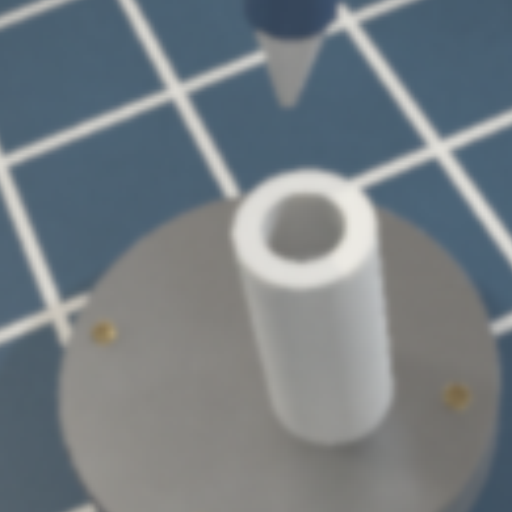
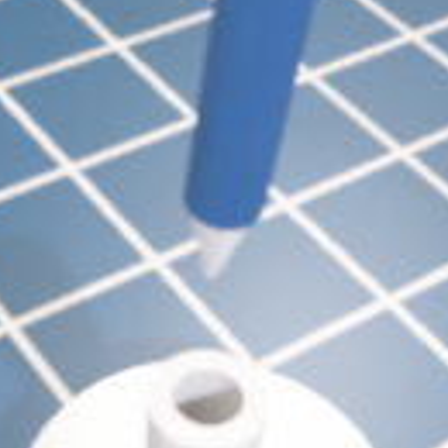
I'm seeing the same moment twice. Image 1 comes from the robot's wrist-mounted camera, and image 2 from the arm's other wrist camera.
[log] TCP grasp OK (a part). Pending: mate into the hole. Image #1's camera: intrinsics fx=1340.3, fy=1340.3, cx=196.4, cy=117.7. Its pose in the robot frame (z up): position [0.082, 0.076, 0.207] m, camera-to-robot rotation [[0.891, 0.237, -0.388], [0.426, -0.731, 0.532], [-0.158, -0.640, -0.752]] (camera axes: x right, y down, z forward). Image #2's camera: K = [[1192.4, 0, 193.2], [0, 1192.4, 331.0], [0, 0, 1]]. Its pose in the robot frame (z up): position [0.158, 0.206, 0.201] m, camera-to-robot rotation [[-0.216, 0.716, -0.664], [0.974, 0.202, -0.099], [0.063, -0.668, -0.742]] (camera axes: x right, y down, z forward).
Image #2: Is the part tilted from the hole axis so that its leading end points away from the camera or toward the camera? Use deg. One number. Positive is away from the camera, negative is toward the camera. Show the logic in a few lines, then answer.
Leading end at [209, 273]
50 mm back along its center line: [255, 46]
If it were straight, that would be at [236, 16]
The difference has a component of 25.4 px toward the camera
At about 4.21 px/mm, that's 25.4 / 4.21 = 6.0 mm
Its top leans asin(6.0 / 50) = 7° that way, so its leading end points away from the camera
=> 7
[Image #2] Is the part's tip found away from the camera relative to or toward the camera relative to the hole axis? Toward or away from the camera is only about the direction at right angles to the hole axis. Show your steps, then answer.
Image #2: leading end at [209, 273], hole at [208, 397]
Image #1: leading end at [287, 101], hole at [303, 226]
Let g be the gap along the axis, d the offset away from image #2's camera, and s the offset to the right in image #2
s ≈ -2.2 mm
In image #2 it looks 20.7 mm out along the axis: 0.63 g + 0.78 d + 0.01 s = 20.7
In image #1 it looks 0.7 mm across the axis (right is positive): -0.92 d + 0.39 s = 0.7
Solving: g = 35.0 mm, d = -1.7 mm
=> toward
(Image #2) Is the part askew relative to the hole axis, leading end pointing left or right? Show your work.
Leading end at [209, 273]
50 mm back along its center line: [255, 46]
If it were straight, that would be at [236, 16]
The difference has a component of 21.7 px right
At about 7.38 px/mm, that's 21.7 / 7.38 = 2.9 mm
Its top leans asin(2.9 / 50) = 3° that way, so its leading end points left
=> left
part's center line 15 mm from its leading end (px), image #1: [290, 28]
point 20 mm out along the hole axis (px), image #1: [290, 152]
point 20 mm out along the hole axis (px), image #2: [216, 326]
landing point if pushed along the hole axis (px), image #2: [196, 403]
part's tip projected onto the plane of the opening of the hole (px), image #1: [310, 239]
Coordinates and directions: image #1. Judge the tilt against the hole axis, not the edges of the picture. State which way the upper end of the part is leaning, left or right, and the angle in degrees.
Right, 8 degrees
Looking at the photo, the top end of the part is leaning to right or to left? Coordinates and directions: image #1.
right
